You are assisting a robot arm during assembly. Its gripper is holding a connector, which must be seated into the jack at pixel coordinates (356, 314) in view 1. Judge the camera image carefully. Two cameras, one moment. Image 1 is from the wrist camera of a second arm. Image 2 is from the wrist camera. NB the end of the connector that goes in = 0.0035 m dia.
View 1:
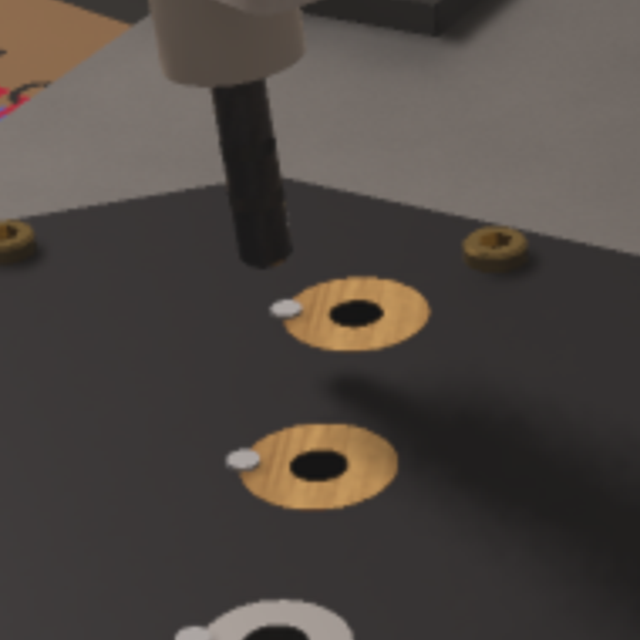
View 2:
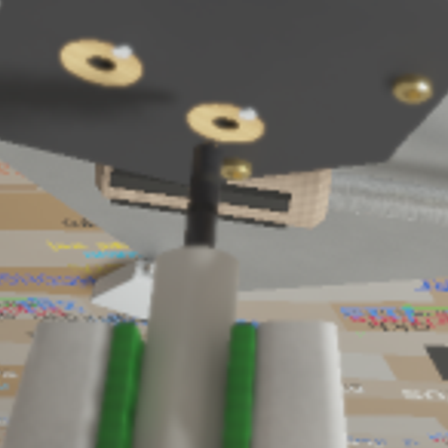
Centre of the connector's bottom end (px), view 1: [267, 260]
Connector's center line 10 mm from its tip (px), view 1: [243, 117]
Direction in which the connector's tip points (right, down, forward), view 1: [0.15, 0.88, 0.45]
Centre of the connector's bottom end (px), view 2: [208, 146]
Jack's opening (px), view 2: [225, 123]
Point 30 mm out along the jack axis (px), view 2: [176, 376]
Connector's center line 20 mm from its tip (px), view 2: [192, 321]
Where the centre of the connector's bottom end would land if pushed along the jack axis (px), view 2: [218, 97]
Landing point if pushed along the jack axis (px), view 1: [273, 348]
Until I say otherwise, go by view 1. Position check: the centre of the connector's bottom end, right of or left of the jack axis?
Left
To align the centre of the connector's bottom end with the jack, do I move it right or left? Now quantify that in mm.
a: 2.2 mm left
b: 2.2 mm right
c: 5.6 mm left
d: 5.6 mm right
d
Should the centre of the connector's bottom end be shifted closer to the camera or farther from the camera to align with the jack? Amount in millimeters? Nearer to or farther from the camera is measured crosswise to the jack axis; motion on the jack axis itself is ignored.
3.8 mm farther
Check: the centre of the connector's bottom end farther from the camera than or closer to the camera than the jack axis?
Closer
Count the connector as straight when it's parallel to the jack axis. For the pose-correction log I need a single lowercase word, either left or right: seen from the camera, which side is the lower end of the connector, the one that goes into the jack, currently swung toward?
right
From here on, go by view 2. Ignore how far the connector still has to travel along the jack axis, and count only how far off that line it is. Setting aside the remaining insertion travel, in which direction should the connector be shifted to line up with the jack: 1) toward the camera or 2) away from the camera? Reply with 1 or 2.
2
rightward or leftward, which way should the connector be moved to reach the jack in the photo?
rightward
